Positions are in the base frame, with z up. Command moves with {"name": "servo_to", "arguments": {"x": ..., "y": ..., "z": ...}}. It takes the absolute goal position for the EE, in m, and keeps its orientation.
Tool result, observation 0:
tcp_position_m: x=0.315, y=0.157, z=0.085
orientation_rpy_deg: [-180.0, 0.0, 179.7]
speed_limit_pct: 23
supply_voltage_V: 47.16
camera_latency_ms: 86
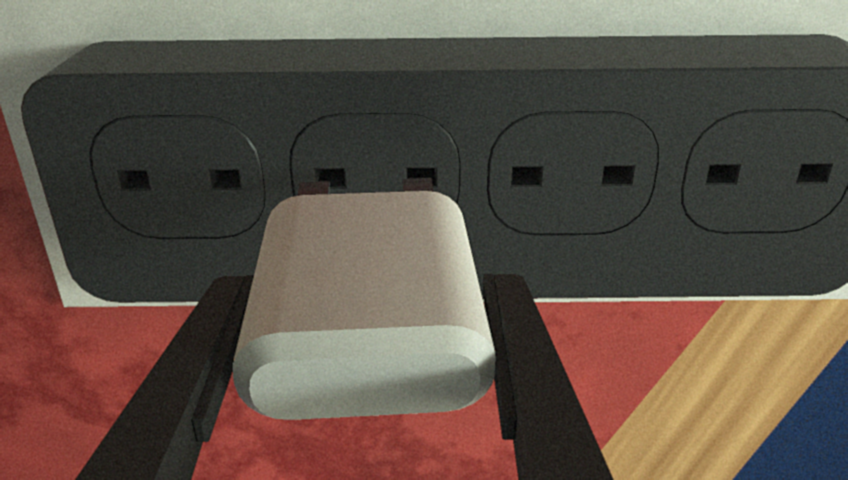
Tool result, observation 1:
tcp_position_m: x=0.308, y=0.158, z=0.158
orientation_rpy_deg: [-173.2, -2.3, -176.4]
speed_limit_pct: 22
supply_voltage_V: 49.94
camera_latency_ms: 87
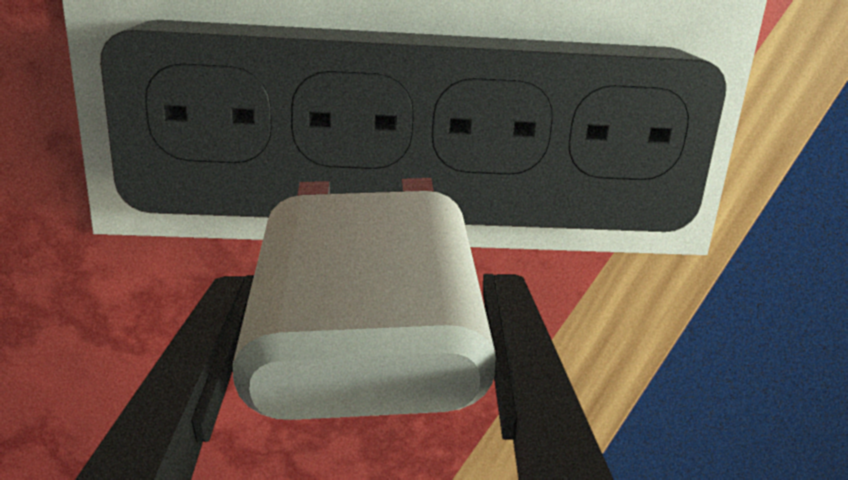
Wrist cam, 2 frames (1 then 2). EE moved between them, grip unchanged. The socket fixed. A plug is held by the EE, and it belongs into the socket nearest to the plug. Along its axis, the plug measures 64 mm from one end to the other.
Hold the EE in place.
{"name": "servo_to", "arguments": {"x": 0.308, "y": 0.158, "z": 0.158}}
